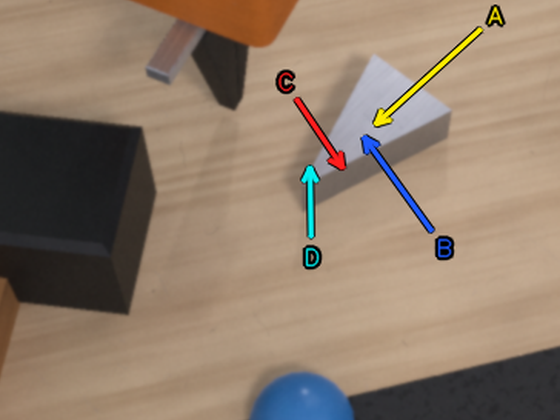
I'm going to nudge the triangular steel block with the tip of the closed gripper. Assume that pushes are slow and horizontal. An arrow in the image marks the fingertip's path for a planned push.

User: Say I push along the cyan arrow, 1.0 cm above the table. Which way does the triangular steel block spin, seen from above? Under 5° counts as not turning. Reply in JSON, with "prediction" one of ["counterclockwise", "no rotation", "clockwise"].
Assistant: {"prediction": "clockwise"}
